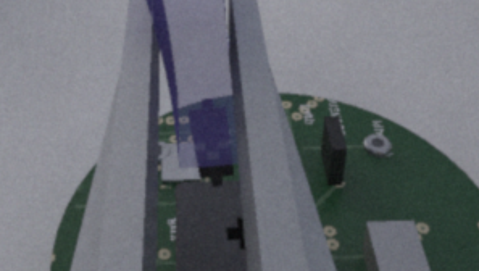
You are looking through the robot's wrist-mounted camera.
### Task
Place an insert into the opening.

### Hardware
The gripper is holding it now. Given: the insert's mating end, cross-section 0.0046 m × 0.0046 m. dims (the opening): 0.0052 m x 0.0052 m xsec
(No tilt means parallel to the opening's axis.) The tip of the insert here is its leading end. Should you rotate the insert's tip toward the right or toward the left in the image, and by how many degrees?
Toward the left, 5°
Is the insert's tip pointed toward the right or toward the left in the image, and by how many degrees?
Toward the right, 5°
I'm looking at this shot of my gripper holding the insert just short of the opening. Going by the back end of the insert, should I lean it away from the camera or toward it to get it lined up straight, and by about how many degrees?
Away from the camera, 6°
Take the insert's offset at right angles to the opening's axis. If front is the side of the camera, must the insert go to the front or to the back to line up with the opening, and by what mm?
To the front, 2.4 mm.
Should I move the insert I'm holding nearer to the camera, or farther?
I should move it nearer.
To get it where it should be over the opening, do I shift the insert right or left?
right
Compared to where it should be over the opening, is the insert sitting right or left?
left
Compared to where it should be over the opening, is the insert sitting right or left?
left
